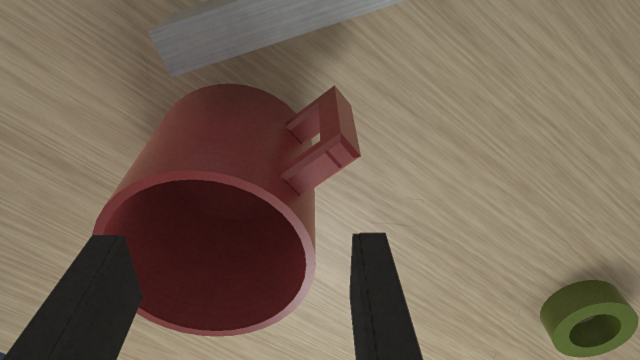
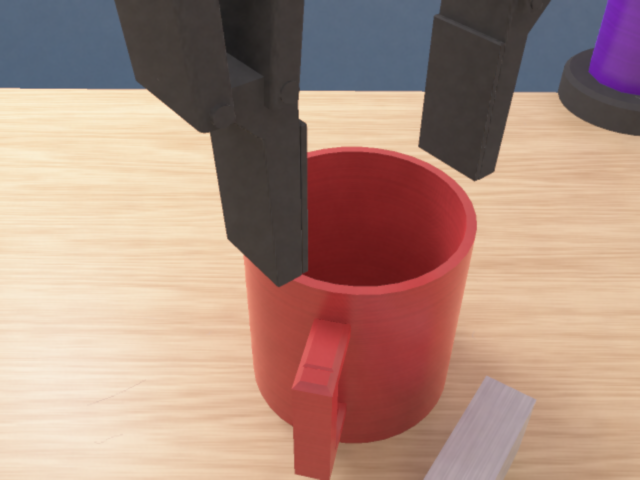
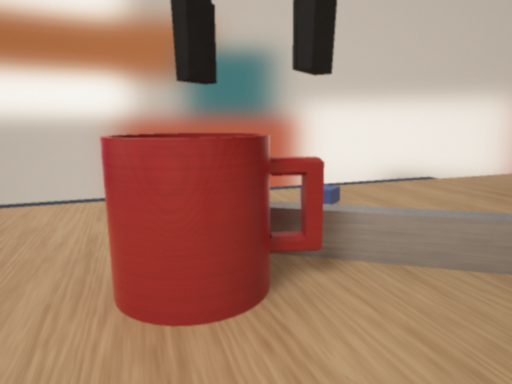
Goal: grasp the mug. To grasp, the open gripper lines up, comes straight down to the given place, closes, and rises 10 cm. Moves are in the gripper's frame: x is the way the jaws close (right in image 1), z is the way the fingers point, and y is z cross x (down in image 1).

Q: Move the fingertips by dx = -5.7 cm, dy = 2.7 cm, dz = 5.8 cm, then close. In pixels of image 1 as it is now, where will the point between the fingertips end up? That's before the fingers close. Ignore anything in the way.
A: (132, 219)

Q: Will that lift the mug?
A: Yes

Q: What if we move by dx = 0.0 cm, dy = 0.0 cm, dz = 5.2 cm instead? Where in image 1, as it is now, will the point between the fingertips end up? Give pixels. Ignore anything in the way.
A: (260, 172)

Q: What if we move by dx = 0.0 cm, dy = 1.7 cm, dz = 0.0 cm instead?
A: (248, 306)

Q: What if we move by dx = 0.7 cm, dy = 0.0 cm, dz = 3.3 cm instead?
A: (273, 200)

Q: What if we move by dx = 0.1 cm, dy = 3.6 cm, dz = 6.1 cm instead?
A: (269, 231)

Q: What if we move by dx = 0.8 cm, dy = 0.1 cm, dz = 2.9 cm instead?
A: (277, 209)

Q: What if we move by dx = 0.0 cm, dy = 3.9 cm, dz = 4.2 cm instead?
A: (264, 265)

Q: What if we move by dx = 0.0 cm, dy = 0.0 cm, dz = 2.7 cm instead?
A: (253, 210)
